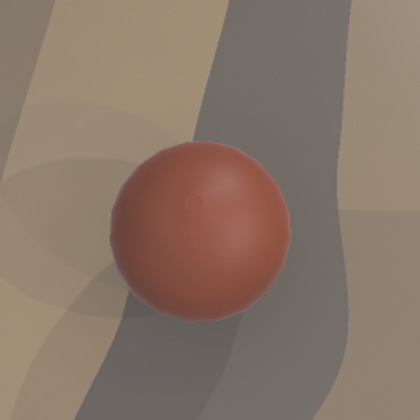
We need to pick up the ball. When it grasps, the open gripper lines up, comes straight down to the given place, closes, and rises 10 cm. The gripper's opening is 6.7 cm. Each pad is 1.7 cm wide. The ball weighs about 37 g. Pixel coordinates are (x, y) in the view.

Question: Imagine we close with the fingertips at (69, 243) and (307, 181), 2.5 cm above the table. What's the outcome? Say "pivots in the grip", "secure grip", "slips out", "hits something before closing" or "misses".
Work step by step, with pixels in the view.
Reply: Way in: clear.
The fingers overlap it by 2.4 cm from their tips.
Width at the pads: 4.8 cm
Once gripped, the pads press on it head-on.
Weight: about 37 g
Center of mass: (201, 230), 0.6 cm horizontally from the middle of where it's gripped
The pads can hold that.
Answer: secure grip
